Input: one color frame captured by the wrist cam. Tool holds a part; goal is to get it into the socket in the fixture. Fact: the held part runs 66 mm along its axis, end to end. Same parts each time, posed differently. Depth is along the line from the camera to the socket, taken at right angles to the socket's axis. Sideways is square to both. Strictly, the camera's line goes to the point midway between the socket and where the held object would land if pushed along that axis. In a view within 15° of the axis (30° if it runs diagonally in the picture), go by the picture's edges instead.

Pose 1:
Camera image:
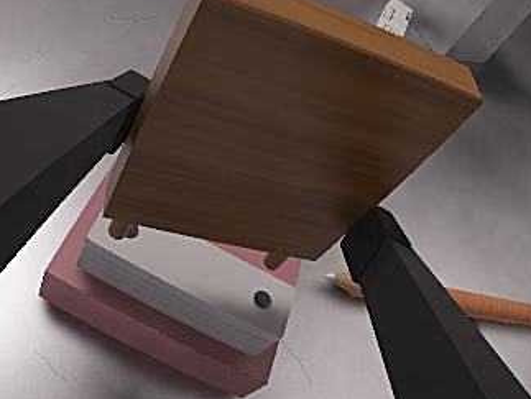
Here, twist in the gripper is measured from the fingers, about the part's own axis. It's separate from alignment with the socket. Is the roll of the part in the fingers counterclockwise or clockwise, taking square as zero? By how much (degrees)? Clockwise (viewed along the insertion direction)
counterclockwise, 18°
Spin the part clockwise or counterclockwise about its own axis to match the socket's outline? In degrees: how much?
clockwise, 20°
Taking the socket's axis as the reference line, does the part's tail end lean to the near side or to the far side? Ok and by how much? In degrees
0°
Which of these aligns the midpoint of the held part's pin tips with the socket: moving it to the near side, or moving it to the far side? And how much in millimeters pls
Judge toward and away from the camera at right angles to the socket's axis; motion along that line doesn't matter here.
far side, 3.1 mm
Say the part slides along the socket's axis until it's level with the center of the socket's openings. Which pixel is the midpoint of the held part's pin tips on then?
[182, 268]
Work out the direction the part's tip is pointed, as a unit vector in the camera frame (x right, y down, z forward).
[-0.43, 0.60, 0.68]

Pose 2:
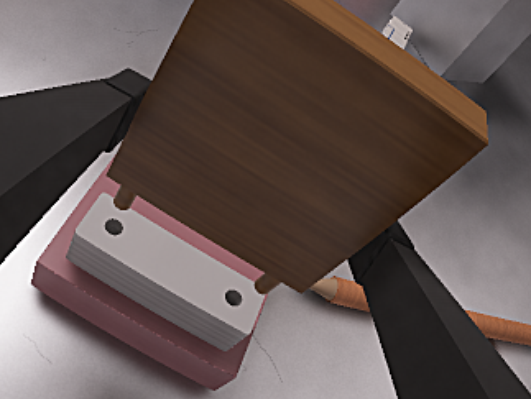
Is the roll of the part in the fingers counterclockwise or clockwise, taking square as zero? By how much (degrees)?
clockwise, 3°
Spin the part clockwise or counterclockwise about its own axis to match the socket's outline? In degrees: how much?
clockwise, 1°
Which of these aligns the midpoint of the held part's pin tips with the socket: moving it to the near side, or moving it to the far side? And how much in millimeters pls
far side, 7.5 mm
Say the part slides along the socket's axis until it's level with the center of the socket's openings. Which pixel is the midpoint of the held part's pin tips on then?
[162, 285]
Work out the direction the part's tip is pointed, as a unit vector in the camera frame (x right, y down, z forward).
[-0.46, 0.58, 0.68]

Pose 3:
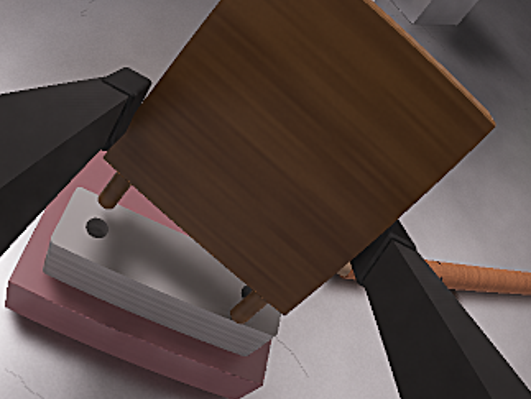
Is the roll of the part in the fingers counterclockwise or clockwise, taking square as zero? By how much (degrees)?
clockwise, 11°
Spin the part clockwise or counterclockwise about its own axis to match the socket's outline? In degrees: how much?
counterclockwise, 17°
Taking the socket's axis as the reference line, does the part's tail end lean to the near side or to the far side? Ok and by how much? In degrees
far side, 19°
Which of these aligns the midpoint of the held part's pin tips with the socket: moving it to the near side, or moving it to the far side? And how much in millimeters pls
far side, 2.1 mm
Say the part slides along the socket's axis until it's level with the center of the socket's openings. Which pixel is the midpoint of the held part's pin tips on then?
[166, 266]
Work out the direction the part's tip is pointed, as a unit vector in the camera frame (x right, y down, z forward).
[-0.61, 0.68, 0.40]

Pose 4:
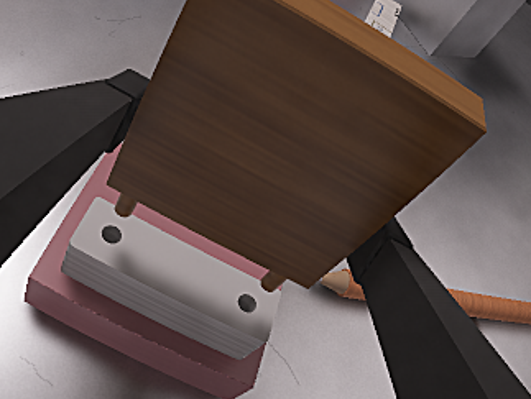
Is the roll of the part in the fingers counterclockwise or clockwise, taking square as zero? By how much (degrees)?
0°
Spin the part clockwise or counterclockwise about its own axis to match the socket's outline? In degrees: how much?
0°
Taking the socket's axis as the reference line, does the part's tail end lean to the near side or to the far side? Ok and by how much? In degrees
0°
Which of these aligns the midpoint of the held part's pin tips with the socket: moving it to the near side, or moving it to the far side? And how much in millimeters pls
0.0 mm
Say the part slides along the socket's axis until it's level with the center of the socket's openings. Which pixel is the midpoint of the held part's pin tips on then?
[180, 270]
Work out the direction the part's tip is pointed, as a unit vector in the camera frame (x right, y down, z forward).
[-0.43, 0.60, 0.68]

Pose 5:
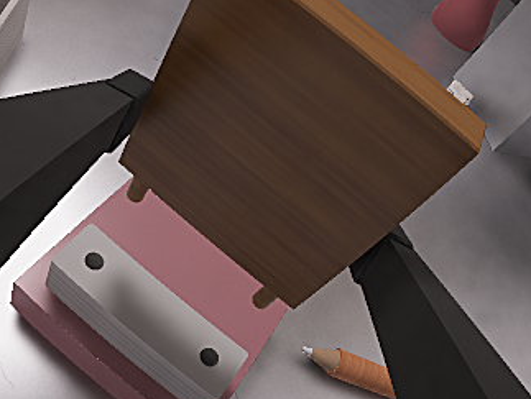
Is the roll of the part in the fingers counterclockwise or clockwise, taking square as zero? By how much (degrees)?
clockwise, 16°
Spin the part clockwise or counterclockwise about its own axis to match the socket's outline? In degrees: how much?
counterclockwise, 1°
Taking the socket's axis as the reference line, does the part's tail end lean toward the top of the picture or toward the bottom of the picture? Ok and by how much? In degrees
0°
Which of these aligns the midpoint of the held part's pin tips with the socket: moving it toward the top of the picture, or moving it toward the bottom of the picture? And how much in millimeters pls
down, 7.6 mm
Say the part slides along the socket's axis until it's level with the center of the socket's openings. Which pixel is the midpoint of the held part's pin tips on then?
[167, 285]
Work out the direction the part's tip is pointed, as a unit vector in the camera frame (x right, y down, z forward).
[-0.43, 0.60, 0.68]

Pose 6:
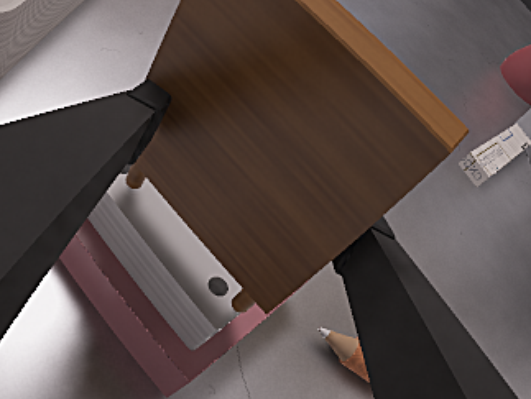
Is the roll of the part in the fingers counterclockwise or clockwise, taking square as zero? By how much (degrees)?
clockwise, 27°
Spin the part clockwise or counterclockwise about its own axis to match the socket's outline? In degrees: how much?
clockwise, 2°
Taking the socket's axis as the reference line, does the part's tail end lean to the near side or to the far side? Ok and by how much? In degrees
near side, 1°
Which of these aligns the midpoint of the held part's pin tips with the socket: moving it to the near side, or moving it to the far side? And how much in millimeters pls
far side, 3.7 mm
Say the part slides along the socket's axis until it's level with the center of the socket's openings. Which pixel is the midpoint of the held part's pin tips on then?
[179, 249]
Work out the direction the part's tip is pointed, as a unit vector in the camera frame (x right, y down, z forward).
[-0.43, 0.60, 0.68]
